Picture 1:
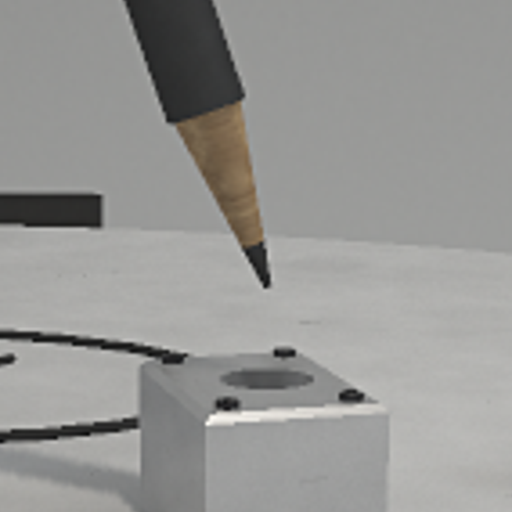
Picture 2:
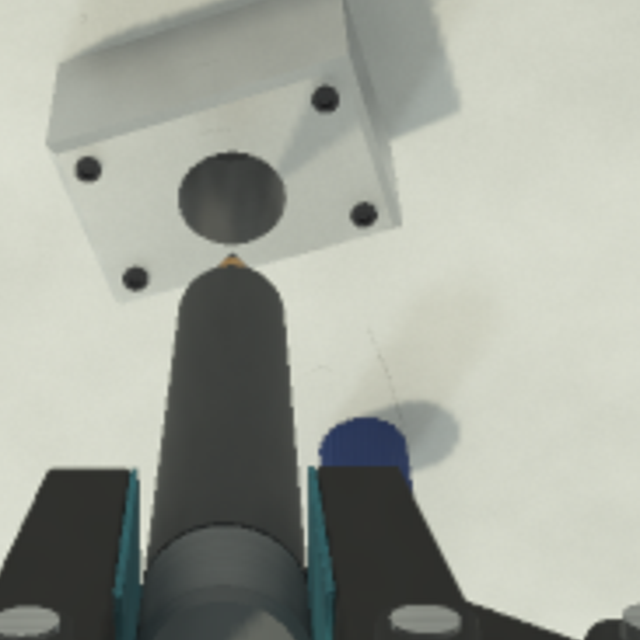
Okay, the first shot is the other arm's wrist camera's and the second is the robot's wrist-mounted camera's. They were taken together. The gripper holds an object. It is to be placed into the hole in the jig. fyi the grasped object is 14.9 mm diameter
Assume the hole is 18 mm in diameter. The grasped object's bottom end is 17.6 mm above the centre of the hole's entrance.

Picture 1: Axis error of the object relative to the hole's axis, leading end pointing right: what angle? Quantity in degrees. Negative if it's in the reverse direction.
20
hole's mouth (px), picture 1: (266,378)
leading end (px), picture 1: (267,287)
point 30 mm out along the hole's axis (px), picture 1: (269,221)
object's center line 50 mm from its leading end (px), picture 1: (180,34)
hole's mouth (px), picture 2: (231,199)
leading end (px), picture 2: (232,257)
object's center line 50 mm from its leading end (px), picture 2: (230,347)
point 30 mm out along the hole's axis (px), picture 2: (233,302)
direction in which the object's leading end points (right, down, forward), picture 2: [0.03, -0.33, 0.94]
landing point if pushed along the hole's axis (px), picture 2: (231,199)
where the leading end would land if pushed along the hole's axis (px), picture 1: (266,378)
